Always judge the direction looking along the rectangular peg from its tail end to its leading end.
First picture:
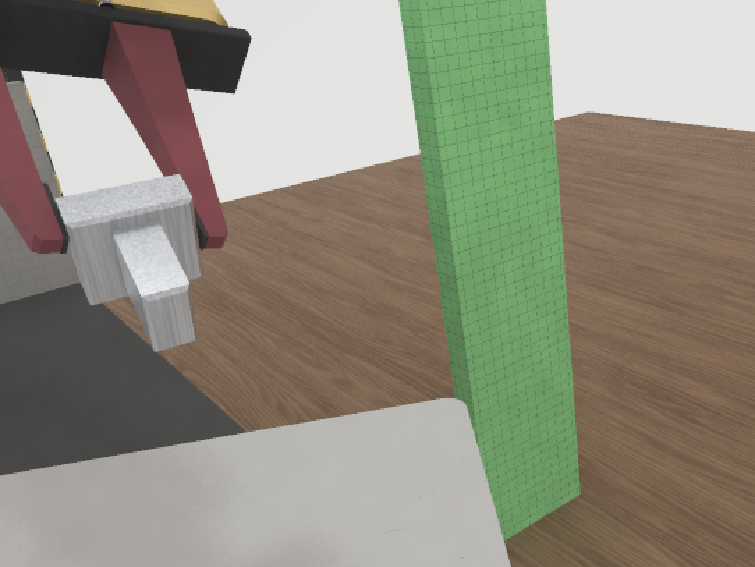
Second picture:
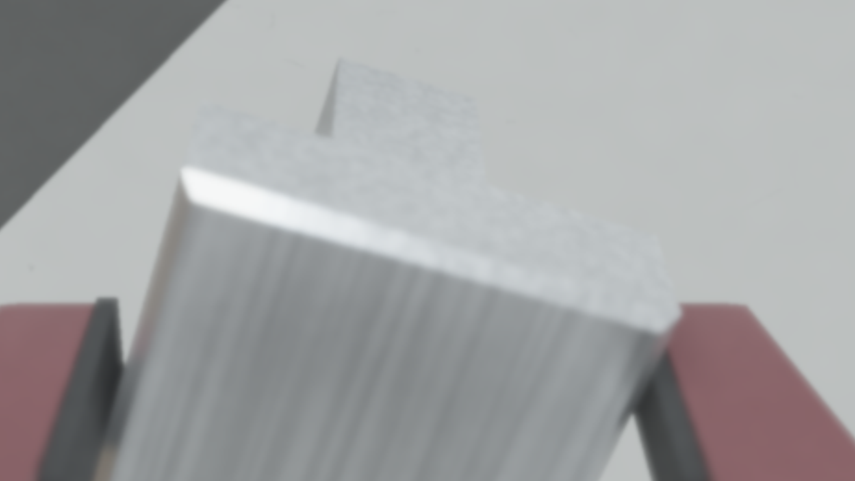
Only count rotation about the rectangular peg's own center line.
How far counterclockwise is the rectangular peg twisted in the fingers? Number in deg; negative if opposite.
-18
